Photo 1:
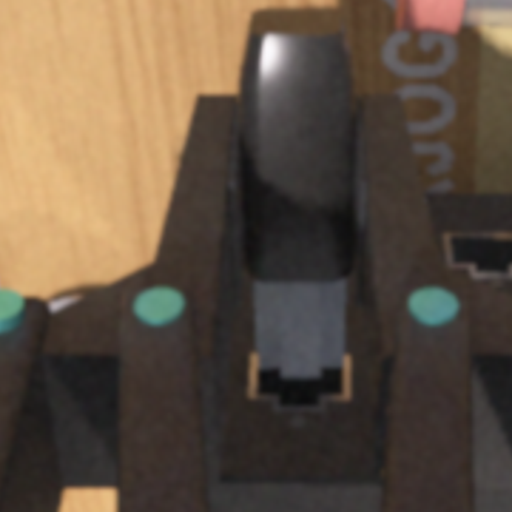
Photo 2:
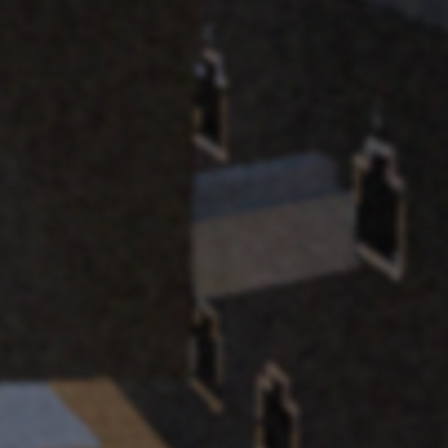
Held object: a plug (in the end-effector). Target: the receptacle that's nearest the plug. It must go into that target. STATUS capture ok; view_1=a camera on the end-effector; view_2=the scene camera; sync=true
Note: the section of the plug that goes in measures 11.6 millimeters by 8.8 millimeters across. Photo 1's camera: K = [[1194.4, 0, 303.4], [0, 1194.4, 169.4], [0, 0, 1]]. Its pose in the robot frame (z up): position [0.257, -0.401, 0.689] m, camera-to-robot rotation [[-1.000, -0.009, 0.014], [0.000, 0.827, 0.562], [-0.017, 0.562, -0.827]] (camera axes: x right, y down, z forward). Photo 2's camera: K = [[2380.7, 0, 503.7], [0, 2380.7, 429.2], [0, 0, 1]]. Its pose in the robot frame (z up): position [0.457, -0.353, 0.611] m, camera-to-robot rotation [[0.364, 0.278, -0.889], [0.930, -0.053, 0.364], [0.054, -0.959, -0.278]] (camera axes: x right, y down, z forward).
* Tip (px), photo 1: (301, 355)
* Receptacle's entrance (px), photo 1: (300, 376)
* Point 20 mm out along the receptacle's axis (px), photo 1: (299, 262)
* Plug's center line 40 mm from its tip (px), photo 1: (296, 77)
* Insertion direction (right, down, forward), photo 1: [0.00, 0.83, 0.56]
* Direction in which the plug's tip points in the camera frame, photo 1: [0.01, 0.91, 0.42]
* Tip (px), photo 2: (334, 217)
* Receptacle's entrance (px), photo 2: (377, 215)
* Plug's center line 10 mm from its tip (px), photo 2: (225, 238)
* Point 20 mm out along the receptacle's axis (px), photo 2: (156, 220)
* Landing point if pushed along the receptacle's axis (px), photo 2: (376, 216)
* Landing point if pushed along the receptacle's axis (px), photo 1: (301, 376)
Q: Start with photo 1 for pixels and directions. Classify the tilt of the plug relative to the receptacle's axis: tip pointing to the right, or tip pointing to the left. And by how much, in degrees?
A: Right, 1 degree
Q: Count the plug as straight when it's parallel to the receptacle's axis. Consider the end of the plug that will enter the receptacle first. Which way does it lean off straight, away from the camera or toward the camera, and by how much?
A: Toward the camera, 9°
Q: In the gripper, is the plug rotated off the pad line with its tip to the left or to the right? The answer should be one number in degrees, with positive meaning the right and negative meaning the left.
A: 1
